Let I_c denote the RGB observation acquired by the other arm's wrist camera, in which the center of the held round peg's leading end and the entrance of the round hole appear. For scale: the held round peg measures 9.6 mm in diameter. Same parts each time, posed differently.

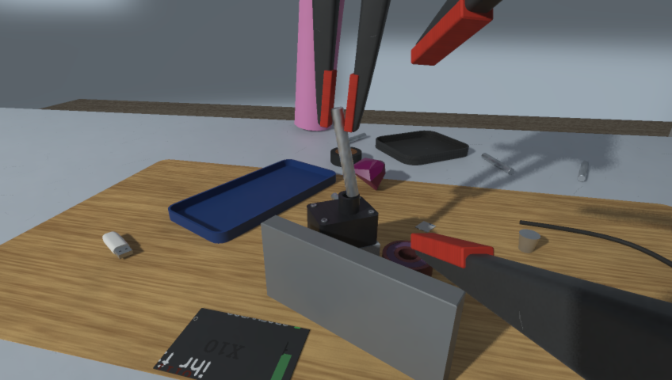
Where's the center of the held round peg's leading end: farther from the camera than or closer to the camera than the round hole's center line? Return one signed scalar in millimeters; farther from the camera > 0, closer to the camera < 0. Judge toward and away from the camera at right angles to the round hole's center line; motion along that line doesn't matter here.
-2.4

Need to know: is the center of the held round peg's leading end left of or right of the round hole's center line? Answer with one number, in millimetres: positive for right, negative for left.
3.2

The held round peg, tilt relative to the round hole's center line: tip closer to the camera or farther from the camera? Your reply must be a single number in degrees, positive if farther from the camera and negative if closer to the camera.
-3

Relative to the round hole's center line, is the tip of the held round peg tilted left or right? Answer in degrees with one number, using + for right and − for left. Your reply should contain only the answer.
11

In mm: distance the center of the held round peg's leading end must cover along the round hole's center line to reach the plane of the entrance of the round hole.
1.0 mm

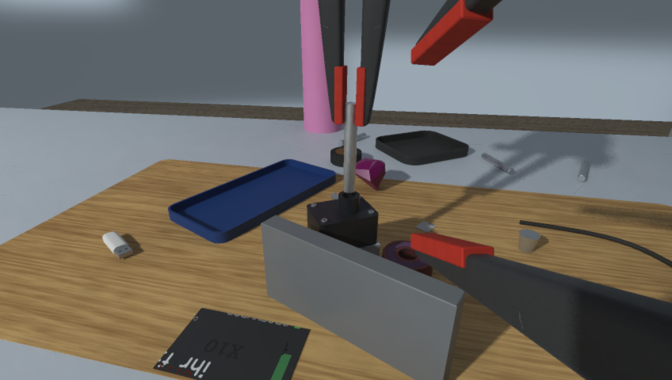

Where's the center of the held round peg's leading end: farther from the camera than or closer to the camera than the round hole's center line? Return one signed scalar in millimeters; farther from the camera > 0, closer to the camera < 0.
0.0

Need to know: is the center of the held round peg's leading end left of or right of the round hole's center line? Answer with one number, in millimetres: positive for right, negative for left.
0.0

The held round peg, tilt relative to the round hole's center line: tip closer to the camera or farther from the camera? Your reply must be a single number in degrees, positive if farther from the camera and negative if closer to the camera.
0

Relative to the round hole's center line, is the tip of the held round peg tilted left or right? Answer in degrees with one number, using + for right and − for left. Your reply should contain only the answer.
0

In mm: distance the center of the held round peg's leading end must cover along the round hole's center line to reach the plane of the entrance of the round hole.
3.5 mm

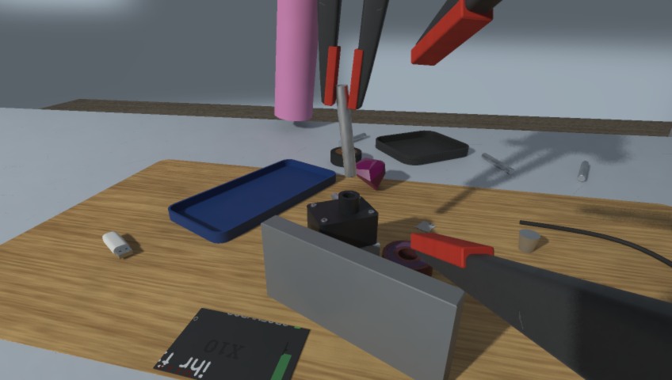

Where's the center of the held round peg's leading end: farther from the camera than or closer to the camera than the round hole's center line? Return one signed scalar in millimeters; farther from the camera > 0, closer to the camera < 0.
2.5

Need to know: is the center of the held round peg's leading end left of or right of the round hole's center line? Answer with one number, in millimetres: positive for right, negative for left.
1.0

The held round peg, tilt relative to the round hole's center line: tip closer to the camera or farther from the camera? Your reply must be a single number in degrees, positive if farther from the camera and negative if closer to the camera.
-2

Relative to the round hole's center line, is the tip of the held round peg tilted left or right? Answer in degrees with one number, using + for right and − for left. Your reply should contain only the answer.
7

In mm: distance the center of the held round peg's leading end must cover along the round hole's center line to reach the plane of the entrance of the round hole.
15.8 mm

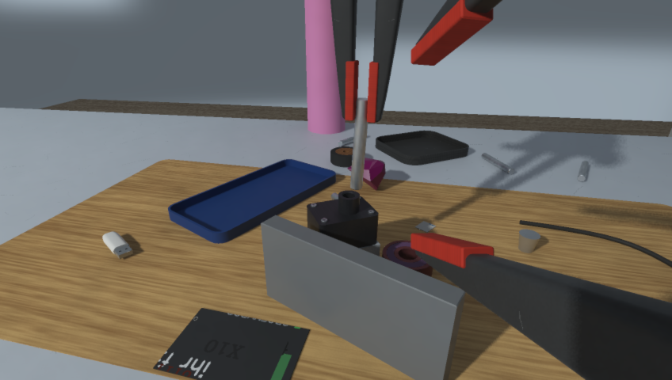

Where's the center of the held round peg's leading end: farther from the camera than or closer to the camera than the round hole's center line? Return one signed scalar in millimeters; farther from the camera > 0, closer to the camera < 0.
-1.6

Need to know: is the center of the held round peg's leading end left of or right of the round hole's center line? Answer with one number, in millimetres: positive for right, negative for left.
5.4

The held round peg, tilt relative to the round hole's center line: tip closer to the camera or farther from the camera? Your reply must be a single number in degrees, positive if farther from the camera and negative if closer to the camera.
2

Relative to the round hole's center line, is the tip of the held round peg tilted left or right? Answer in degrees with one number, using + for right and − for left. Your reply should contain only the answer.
-2

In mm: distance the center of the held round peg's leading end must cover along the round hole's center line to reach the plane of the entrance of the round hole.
7.4 mm

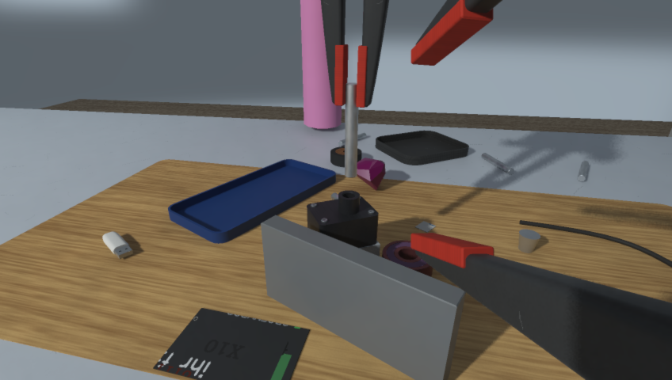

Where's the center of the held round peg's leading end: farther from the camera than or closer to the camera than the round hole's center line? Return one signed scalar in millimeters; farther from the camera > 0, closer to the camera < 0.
-1.4

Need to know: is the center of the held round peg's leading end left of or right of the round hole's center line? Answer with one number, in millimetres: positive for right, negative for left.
0.9

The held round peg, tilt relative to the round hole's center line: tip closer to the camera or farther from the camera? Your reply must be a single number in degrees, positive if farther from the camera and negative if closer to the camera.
-1

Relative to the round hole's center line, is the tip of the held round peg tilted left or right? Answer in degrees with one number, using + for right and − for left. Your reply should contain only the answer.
0

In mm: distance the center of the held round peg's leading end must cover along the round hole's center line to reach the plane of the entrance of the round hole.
17.2 mm
